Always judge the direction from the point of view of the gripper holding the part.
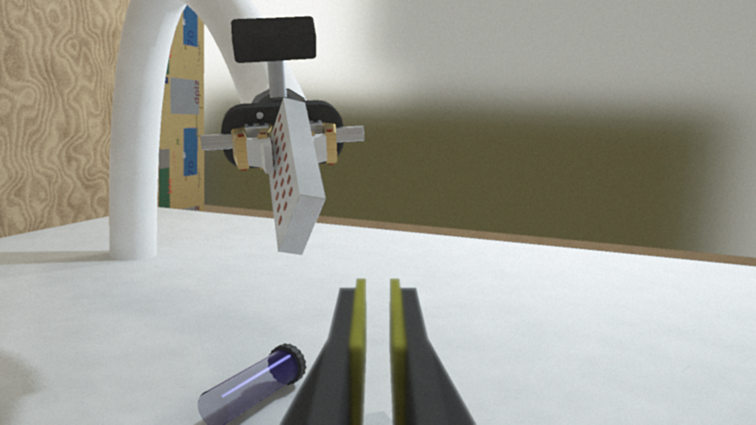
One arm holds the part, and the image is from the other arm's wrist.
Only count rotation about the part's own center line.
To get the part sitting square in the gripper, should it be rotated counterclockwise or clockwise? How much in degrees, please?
18° clockwise
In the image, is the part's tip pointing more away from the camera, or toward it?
Toward
